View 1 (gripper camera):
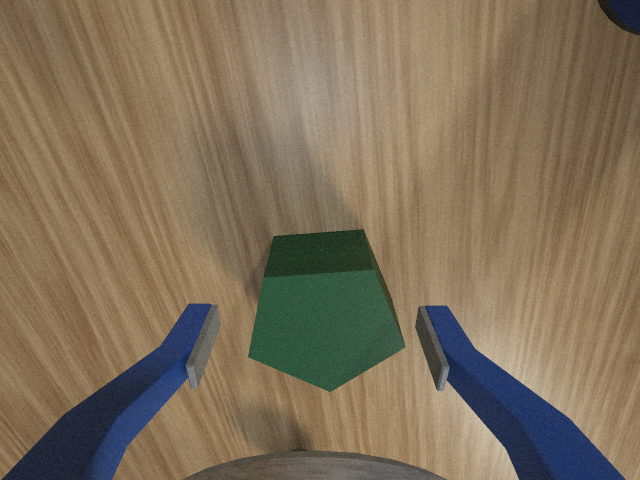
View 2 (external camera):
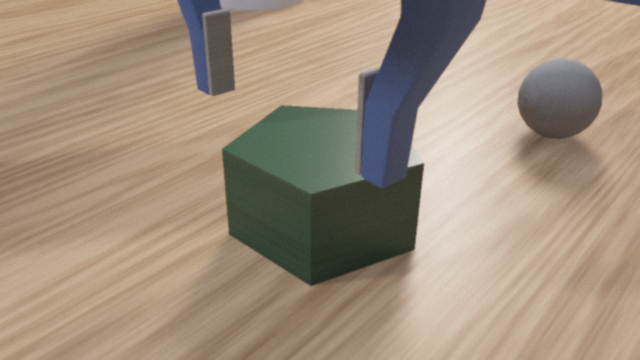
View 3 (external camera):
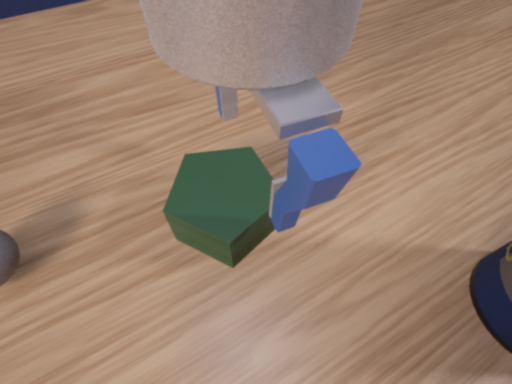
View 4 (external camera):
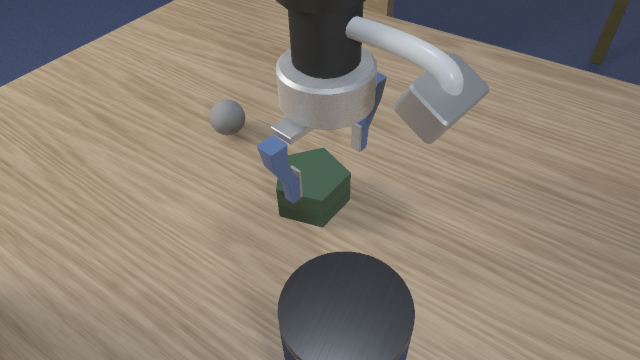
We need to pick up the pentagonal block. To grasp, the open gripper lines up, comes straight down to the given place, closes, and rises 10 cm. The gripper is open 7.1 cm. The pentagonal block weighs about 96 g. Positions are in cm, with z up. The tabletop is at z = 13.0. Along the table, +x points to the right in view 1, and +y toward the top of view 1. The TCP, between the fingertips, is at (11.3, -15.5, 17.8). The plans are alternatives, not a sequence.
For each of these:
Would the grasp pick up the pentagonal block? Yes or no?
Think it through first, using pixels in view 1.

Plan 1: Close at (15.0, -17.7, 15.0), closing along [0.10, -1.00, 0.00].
Open fingertips: (400, 246) and (400, 371)
Their height above the table: 2.0 cm
Way in: clear.
The fingers overlap it by 1.5 cm from their tips.
They only catch its edge, so the first finger pushes it aside.
Answer: No

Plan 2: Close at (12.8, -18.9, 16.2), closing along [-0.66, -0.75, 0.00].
Open fingertips: (300, 395) and (412, 305)
Their height above the table: 3.2 cm
Way in: clear.
The fingers overlap it by 0.3 cm from their tips.
Width at the pads: 5.0 cm
Once gripped, the pads press on it about 20° from head-on.
Weight: about 96 g
Center of mass: (323, 306), 2.0 cm horizontally from the middle of where it's gripped
The pads can hold that.
Answer: Yes

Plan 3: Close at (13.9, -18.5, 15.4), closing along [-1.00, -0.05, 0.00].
Open fingertips: (299, 336) and (455, 330)
Their height above the table: 2.4 cm
Way in: a finger hits the pentagonal block at (294, 362).
Answer: No
